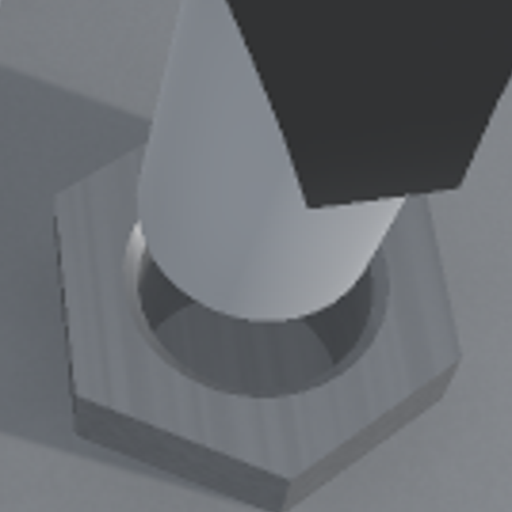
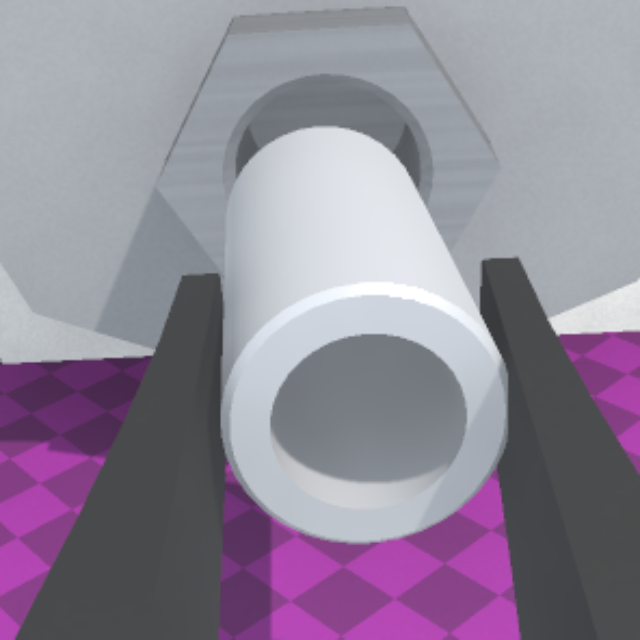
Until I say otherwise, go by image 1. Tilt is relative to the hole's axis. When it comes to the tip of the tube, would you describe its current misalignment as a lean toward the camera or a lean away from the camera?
Away

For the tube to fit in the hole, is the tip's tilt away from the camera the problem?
Yes

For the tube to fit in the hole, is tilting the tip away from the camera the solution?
No

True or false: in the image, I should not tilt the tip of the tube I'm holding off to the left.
True

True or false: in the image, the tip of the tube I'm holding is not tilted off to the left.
False

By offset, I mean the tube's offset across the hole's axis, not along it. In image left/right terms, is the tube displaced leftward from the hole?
Yes

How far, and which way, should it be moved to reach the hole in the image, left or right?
1 mm right
